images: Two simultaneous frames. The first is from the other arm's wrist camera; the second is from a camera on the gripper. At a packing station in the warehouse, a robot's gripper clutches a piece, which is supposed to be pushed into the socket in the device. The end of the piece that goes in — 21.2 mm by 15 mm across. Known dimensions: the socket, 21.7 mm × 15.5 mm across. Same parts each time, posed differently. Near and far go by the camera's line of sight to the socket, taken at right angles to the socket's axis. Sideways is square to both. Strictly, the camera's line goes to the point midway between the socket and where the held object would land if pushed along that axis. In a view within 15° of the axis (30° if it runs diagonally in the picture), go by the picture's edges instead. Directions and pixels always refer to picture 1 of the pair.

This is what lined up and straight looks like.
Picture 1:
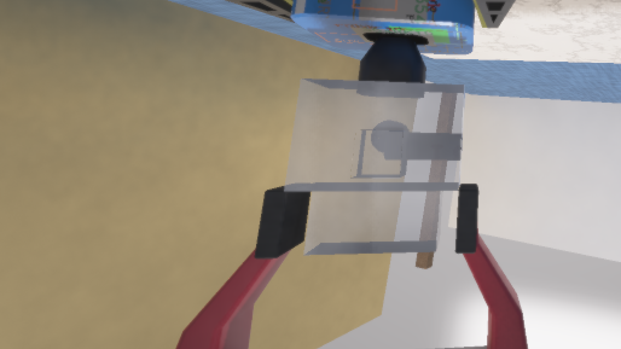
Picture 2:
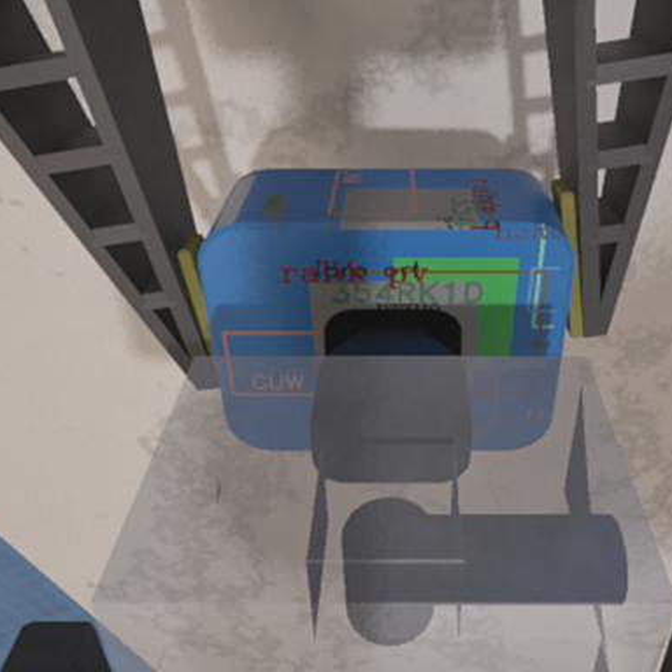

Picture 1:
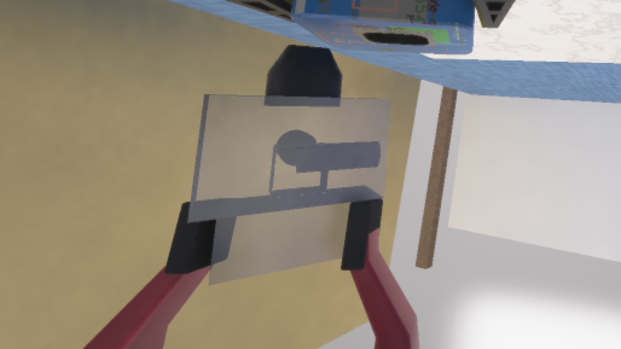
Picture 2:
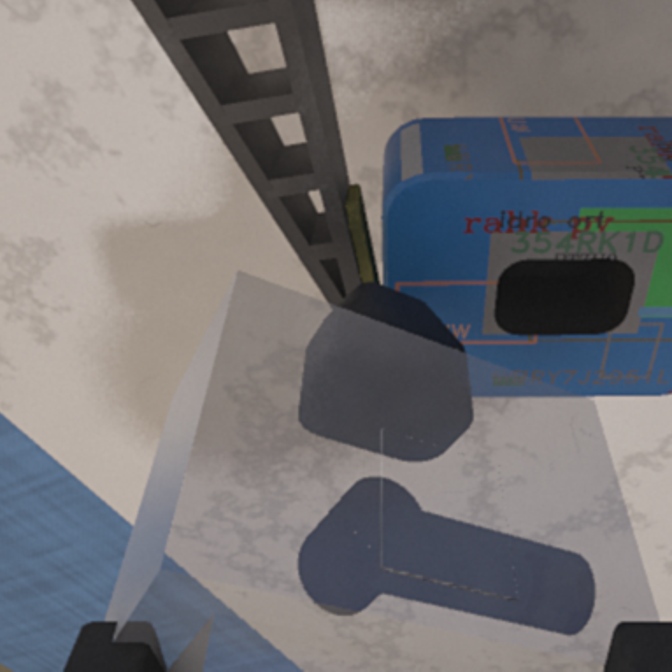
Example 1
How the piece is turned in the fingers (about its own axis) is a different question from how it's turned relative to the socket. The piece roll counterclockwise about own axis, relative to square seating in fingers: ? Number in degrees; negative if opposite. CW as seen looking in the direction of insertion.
-29
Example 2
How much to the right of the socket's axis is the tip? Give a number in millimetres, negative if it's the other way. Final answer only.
-27.4
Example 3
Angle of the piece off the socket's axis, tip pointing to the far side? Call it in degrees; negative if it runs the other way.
-5
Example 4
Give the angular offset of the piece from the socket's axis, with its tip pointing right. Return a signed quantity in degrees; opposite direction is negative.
-2
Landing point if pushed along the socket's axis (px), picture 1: [310, 33]
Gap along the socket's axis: 5.2 mm

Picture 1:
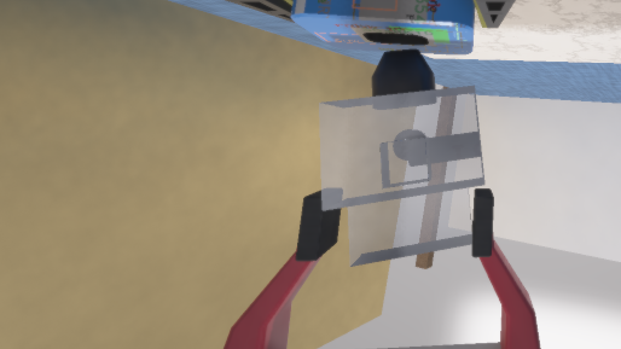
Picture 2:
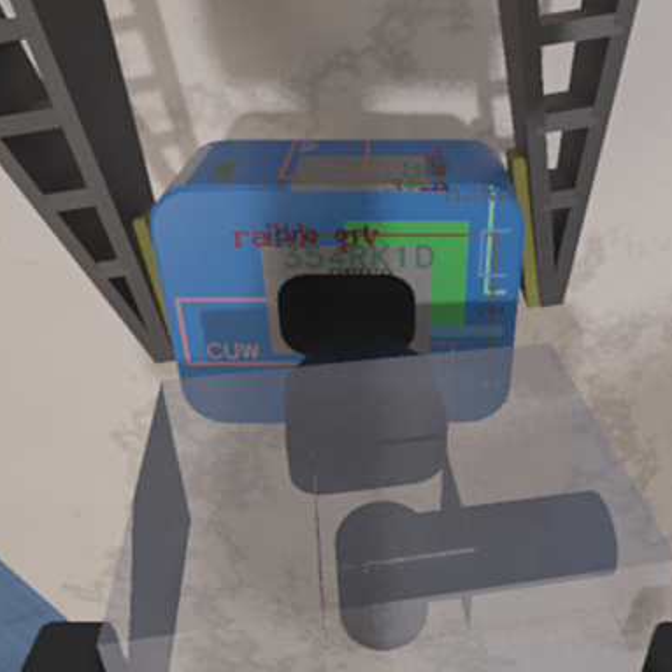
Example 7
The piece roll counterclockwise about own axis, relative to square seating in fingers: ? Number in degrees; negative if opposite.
0
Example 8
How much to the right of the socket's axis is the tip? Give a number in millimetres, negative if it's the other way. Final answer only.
+2.2
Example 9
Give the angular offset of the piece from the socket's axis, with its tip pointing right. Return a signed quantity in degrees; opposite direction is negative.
-9
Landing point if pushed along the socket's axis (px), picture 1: [403, 43]
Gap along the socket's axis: 3.6 mm
